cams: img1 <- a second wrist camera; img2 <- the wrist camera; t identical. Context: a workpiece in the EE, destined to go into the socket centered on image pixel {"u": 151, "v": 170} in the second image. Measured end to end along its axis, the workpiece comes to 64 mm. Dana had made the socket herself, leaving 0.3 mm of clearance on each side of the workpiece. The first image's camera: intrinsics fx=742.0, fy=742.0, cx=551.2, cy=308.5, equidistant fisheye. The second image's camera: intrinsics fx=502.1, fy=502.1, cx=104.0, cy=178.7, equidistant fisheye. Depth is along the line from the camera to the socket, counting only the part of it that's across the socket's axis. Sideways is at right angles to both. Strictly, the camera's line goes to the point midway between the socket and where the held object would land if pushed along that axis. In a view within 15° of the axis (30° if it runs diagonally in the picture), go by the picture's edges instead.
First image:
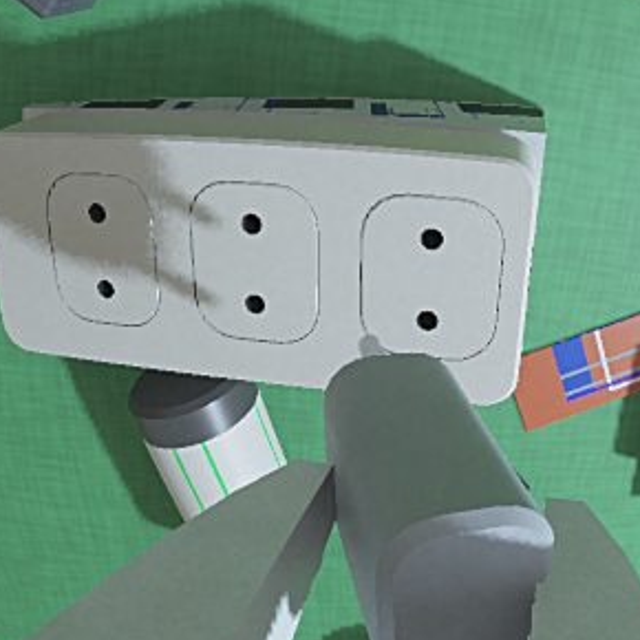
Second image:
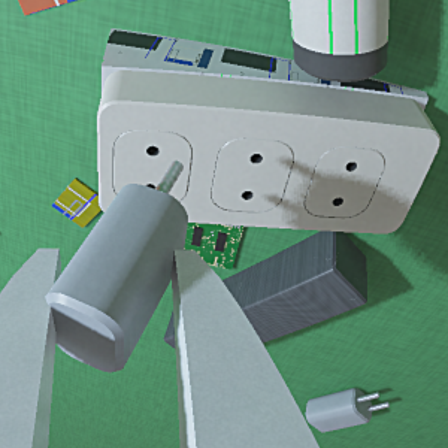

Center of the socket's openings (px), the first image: (429, 281)
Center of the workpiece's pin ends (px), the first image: (369, 388)
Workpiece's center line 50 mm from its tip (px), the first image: (438, 554)
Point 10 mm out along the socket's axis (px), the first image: (423, 300)
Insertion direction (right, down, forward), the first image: [-0.03, -0.42, 0.91]
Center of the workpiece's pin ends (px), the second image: (175, 185)
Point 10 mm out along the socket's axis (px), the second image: (150, 187)
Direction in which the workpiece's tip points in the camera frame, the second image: [0.47, -0.63, 0.62]
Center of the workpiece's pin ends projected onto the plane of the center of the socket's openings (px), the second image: (176, 144)
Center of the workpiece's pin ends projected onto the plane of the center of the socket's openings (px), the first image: (388, 333)

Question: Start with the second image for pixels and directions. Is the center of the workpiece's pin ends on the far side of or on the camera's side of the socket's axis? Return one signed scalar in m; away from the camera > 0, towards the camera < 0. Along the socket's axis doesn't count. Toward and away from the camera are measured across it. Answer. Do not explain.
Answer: -0.013

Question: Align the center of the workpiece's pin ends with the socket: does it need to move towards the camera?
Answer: No

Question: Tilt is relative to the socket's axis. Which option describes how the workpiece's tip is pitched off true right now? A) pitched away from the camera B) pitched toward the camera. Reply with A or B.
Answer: B

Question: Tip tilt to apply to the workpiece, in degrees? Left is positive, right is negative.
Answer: +21.2°

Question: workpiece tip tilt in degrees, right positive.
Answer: 21.2

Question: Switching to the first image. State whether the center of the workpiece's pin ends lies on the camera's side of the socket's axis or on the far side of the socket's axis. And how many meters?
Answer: Far side, 0.015 m

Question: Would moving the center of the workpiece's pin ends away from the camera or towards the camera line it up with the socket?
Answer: Towards
